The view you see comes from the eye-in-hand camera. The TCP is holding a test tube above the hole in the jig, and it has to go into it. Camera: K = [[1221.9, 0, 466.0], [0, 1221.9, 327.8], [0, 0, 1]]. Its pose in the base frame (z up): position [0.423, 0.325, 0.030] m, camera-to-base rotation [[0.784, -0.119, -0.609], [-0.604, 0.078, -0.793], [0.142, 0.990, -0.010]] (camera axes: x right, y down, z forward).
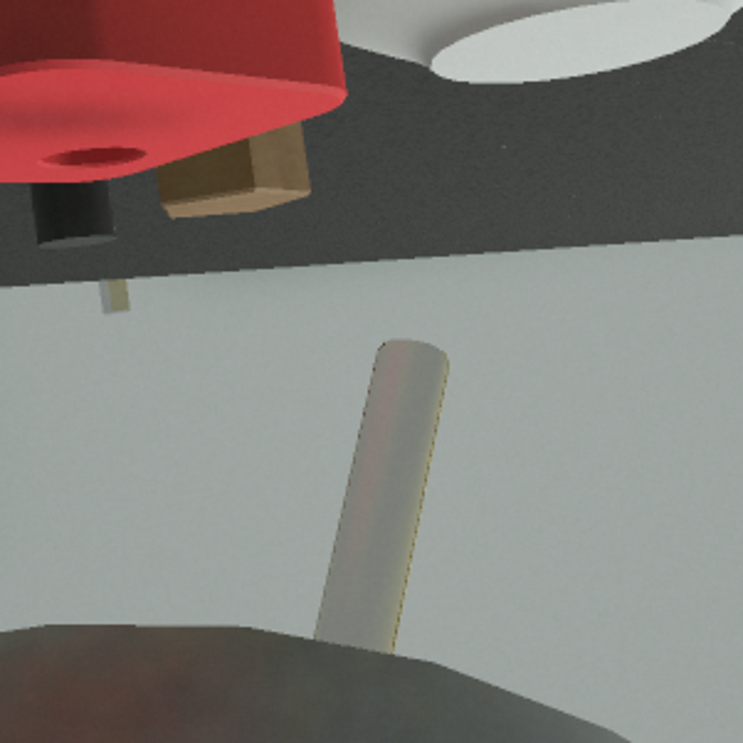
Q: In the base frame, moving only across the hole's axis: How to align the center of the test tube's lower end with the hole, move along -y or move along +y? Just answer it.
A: +y
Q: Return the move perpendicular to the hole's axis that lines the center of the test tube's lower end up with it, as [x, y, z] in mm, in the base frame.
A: [-26.3, 24.7, 0.0]
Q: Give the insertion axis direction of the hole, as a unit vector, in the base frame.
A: [0.00, 0.00, -1.00]
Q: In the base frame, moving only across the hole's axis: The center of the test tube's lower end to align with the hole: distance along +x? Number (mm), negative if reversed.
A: -26
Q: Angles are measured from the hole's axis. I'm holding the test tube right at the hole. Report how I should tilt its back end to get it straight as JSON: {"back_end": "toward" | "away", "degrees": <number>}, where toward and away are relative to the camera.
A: {"back_end": "away", "degrees": 20}
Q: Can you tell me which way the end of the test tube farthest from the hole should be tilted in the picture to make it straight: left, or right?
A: Right
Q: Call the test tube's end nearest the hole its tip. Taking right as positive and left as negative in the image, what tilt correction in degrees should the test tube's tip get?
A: -21°
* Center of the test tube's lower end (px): (414, 352)
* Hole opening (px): (92, 158)
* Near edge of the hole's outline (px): (85, 149)
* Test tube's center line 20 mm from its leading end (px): (382, 504)
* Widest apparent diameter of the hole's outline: 102 px
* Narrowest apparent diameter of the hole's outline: 18 px
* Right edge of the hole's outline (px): (142, 152)
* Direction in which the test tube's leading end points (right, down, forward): [0.17, -0.91, 0.39]
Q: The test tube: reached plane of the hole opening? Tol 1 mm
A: No
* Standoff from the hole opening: 29 mm
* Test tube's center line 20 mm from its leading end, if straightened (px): (437, 509)
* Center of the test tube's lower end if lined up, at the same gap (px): (125, 394)
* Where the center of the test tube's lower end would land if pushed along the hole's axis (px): (381, 122)
